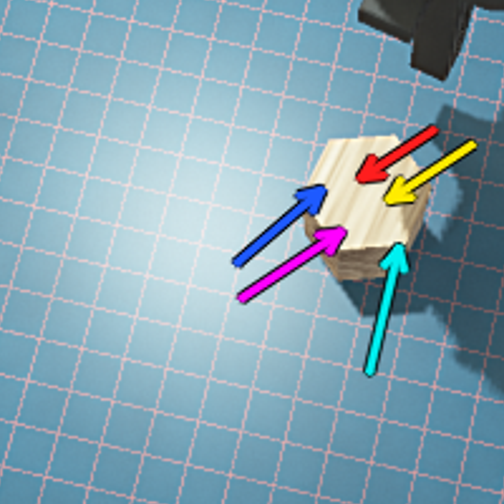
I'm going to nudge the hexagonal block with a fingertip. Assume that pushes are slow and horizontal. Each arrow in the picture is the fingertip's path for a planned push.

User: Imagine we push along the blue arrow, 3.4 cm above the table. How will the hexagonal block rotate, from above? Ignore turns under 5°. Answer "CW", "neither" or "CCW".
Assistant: CW
